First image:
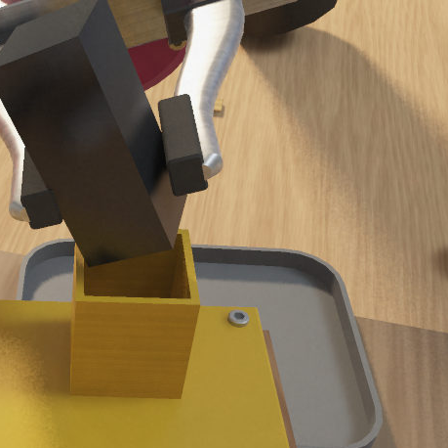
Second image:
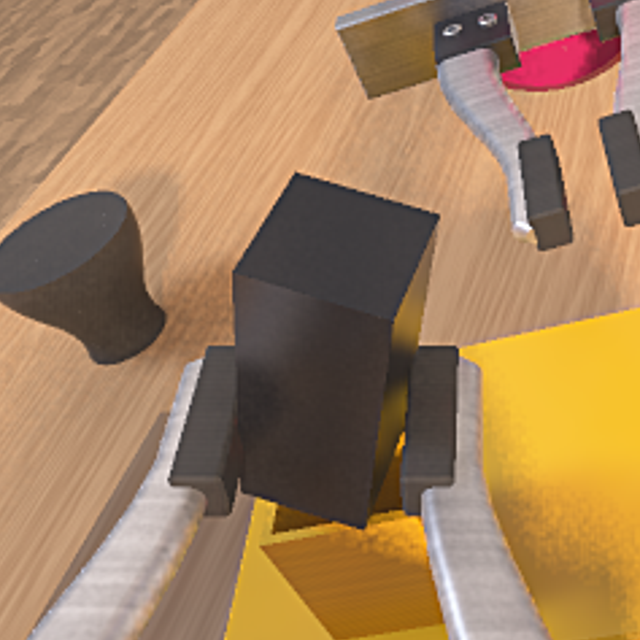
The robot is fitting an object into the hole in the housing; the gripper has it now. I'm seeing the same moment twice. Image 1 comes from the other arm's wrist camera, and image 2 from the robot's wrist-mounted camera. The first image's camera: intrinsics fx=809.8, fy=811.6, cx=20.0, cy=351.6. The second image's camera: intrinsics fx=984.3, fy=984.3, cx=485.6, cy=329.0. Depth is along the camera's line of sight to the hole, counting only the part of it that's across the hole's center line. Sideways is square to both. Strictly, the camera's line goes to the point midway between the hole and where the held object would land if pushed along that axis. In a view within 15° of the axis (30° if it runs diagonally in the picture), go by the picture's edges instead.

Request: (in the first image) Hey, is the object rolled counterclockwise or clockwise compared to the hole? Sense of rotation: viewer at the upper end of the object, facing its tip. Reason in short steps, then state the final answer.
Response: Across its tip, its midline runs from (98, 240) to (180, 221)
Matched to the hole, that would run from (97, 246) to (180, 215)
So it's rolled about 14° clockwise
=> clockwise
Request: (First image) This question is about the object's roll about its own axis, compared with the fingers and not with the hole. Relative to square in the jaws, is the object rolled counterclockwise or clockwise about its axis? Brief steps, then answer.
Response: Across its tip, its midline runs from (98, 240) to (180, 221)
Square in the fingers, that would run from (97, 246) to (180, 215)
So it's rolled about 14° clockwise
=> clockwise
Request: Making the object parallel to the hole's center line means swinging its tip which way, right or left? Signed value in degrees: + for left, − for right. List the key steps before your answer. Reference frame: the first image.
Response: Tip at (138, 231)
30 mm back along its center line: (76, 98)
If it were straight, that would be at (155, 90)
The difference has a component of 78.7 px left
At about 5.72 px/mm, that's 78.7 / 5.72 = 13.8 mm
Its upper end leans asin(13.8 / 30) = 27° that way, so its tip points right
=> 27
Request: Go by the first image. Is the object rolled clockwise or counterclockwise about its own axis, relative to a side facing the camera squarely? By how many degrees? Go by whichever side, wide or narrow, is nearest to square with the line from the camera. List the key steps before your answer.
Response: Across its tip, its midline runs from (98, 240) to (180, 221)
Square to the camera, that would run from (98, 250) to (179, 211)
So it's rolled about 25° clockwise
=> clockwise, 25°
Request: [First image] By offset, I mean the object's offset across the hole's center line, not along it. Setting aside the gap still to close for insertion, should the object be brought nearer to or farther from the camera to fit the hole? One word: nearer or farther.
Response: nearer
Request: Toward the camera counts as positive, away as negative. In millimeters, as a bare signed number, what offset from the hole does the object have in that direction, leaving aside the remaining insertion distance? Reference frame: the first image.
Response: -3.4
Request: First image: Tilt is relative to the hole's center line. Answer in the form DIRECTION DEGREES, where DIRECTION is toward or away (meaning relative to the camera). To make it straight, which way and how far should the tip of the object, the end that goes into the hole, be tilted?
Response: away 3
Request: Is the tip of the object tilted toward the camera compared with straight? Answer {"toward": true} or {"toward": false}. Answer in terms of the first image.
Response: {"toward": true}
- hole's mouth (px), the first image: (134, 263)
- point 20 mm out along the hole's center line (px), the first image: (145, 178)
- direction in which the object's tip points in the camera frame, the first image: [0.45, 0.71, 0.55]
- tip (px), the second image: (325, 460)
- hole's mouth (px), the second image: (345, 465)
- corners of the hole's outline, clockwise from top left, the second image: (292, 426), (414, 400), (405, 509), (271, 534)
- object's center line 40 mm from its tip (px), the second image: (340, 261)
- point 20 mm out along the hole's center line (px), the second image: (287, 373)
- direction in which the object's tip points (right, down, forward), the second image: [-0.16, 0.65, 0.74]
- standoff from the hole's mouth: 5.4 mm
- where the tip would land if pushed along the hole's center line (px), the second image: (340, 483)
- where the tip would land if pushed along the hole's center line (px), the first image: (135, 252)
